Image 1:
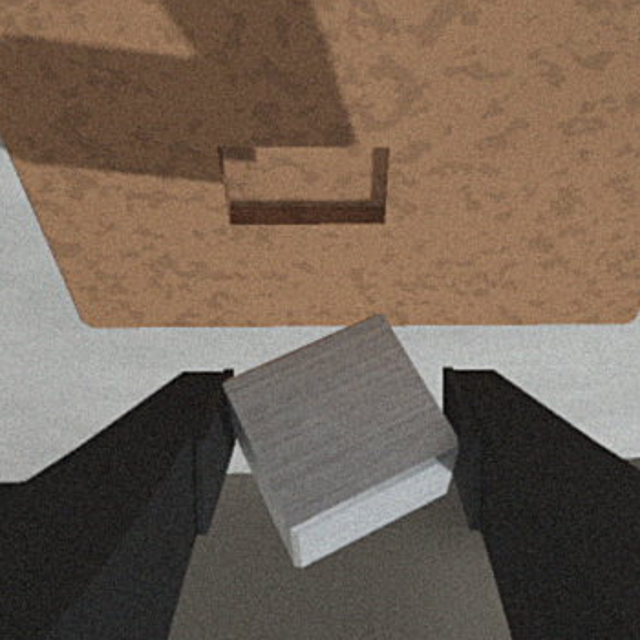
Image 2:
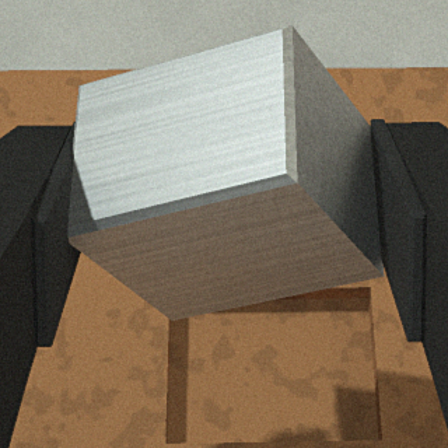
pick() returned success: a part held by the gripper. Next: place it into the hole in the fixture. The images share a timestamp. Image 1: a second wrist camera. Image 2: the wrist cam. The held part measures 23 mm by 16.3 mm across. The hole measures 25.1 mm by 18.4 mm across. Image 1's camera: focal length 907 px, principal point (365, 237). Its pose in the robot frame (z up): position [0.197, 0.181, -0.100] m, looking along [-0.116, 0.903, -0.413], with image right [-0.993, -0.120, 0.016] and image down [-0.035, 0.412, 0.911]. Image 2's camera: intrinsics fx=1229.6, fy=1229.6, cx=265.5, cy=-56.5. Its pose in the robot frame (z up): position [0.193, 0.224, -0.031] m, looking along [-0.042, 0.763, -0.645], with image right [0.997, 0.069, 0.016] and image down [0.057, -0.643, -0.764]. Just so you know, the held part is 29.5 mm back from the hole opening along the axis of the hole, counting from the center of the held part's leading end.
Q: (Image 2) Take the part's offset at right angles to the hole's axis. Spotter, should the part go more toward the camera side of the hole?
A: Yes
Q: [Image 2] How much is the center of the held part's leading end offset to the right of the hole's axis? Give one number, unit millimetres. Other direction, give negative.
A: -0.6
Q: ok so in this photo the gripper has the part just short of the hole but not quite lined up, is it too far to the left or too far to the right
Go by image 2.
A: too far to the left
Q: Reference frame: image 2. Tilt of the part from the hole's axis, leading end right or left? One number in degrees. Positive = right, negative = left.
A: 26
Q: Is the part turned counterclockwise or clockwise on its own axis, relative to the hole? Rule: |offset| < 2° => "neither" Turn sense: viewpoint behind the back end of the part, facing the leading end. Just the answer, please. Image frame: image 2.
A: neither
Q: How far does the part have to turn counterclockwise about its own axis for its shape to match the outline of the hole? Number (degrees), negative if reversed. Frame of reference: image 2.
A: 0
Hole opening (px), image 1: (305, 188)
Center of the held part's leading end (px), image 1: (304, 371)
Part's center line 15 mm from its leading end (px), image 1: (353, 465)
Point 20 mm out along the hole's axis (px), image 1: (302, 297)
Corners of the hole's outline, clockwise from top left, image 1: (217, 147), (389, 147), (384, 224), (229, 224)
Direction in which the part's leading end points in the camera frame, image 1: [-0.46, -0.74, 0.49]
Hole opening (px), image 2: (272, 362)
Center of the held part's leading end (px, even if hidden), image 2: (276, 226)
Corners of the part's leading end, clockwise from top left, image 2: (185, 184), (368, 139), (379, 274), (181, 315)
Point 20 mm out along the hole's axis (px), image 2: (277, 298)
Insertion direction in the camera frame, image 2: [-0.02, 0.61, 0.79]
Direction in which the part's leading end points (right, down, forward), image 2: [0.42, 0.58, 0.70]
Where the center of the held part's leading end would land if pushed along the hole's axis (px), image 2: (269, 329)
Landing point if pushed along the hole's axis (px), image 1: (307, 204)
